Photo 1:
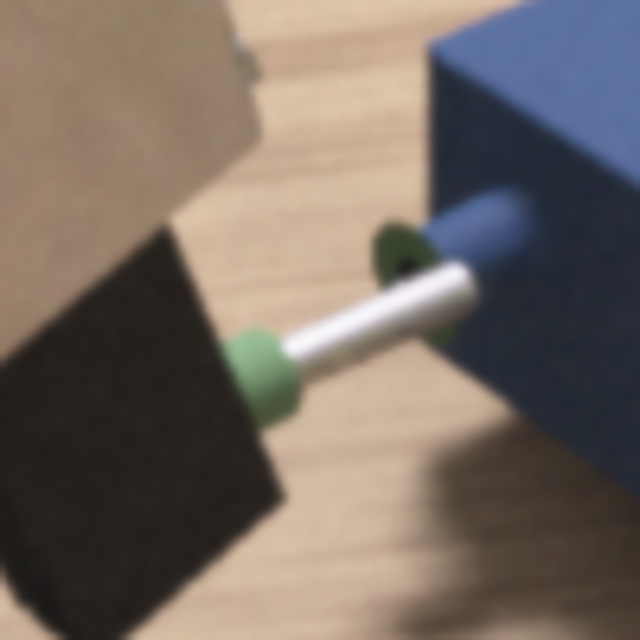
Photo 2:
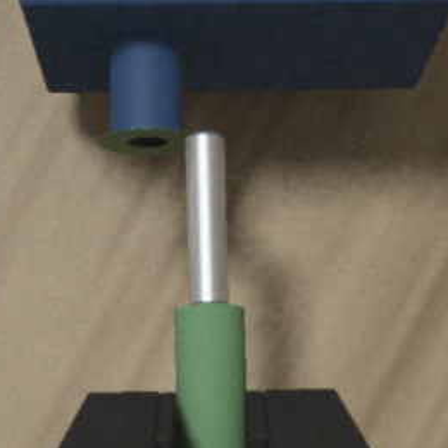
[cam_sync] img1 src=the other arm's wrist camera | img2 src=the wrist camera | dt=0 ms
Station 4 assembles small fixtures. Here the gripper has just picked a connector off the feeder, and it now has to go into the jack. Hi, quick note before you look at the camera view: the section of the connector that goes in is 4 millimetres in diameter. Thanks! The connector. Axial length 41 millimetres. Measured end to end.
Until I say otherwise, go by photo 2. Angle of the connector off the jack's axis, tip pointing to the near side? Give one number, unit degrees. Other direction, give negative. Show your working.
Tip at (204, 135)
30 mm back along its center line: (212, 429)
If it were straight, that would be at (210, 430)
The difference has a component of 1.0 px to the near side
At about 0.82 px/mm, that's 1.0 / 0.82 = 1.2 mm
Its tail end leans asin(1.2 / 30) = 2° that way, so its tip points to the far side
Final answer: -2

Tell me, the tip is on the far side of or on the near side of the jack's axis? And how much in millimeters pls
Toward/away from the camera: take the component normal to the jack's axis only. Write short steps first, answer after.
Photo 2: tip at (204, 135), jack at (147, 141)
Photo 1: tip at (464, 287), jack at (415, 283)
Let g be the gap along the axis, d the offset away from photo 2's camera, and s the offset to the right in photo 2
s ≈ 5.8 mm
In photo 2 it looks -0.6 mm out along the axis: 0.96 g + 0.26 d - 0.01 s = -0.6
In photo 1 it looks 1.8 mm across the axis (down is positive): 0.73 d + 0.68 s = 1.8
Solving: g = 0.2 mm, d = -2.9 mm
Final answer: near side, 2.9 mm

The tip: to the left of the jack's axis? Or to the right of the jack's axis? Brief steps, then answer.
Tip at (204, 135), jack at (147, 141)
Gap along the axis ≈ 0.2 mm
Pushed straight in, it lands at (204, 133)
Its miss has a component of 57.3 px right
Scale that way ≈ 9.81 px/mm
Offset = 57.3 / 9.81 = 5.8 mm
Final answer: right
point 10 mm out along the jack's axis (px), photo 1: (310, 334)
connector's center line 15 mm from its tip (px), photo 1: (304, 358)
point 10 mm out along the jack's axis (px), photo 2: (149, 237)
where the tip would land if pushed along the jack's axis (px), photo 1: (466, 285)

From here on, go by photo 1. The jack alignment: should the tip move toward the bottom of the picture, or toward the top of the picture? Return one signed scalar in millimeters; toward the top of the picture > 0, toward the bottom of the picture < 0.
1.8

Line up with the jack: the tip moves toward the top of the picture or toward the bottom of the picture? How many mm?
up, 1.8 mm

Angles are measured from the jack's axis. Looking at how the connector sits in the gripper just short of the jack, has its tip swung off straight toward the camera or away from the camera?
Its tip has swung 2° away from the camera.
